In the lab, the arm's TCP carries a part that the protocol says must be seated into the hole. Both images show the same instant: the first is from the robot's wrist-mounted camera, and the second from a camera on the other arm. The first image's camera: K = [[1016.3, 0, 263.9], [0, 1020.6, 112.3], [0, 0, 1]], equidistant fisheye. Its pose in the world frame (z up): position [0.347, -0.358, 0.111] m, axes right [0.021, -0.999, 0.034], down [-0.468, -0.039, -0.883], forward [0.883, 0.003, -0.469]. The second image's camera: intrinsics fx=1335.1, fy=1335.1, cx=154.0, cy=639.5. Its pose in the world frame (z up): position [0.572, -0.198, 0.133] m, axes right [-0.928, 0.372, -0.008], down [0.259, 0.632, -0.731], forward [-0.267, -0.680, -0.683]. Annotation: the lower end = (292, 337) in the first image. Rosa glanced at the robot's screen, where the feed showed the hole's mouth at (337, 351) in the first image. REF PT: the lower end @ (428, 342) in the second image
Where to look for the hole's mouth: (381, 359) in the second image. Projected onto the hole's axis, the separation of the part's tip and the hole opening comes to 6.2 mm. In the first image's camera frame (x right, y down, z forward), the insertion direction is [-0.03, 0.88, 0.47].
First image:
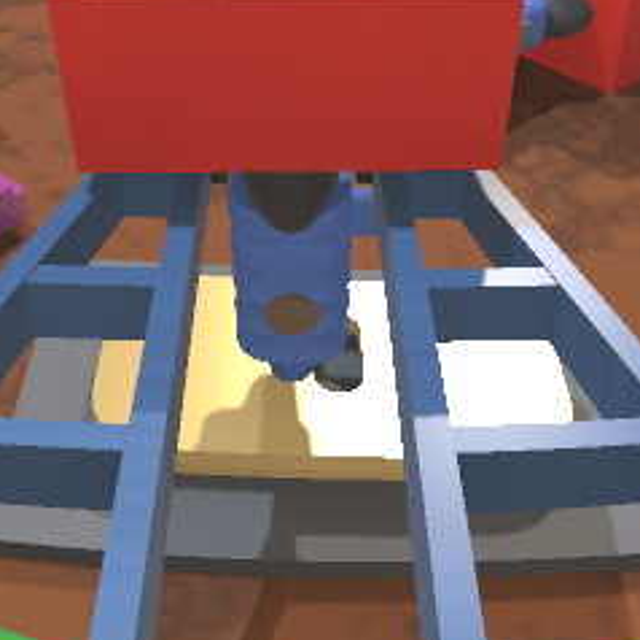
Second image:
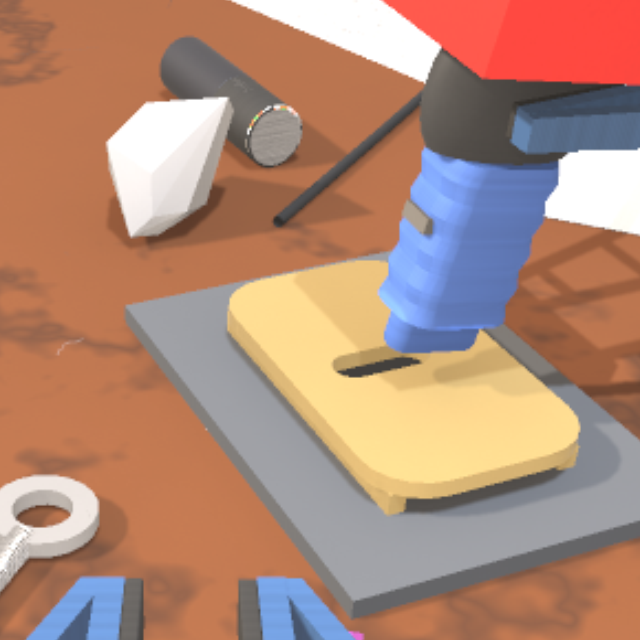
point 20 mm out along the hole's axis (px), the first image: (348, 241)
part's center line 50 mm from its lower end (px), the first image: (289, 40)
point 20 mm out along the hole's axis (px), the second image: (394, 251)
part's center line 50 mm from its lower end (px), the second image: (538, 33)
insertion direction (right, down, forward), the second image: [0.01, 0.73, 0.68]
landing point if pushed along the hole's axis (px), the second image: (423, 374)
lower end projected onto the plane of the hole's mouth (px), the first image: (290, 369)

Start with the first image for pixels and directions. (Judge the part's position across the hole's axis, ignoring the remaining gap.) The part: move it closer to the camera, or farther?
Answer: Farther

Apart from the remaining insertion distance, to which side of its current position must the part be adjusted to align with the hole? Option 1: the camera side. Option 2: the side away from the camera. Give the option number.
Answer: 2

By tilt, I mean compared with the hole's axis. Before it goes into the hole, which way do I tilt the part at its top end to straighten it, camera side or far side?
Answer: Far side

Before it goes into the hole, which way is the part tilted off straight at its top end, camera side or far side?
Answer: Camera side

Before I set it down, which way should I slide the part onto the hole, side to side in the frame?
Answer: Right

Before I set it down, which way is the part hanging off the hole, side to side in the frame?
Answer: Left

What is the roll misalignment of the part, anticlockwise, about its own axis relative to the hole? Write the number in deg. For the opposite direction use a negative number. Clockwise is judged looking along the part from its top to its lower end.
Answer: 0

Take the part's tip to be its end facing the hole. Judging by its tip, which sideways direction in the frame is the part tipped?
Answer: Right

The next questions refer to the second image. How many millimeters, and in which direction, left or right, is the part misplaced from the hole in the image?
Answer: 7 mm, right

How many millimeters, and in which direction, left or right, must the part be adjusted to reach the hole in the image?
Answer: 7 mm, left
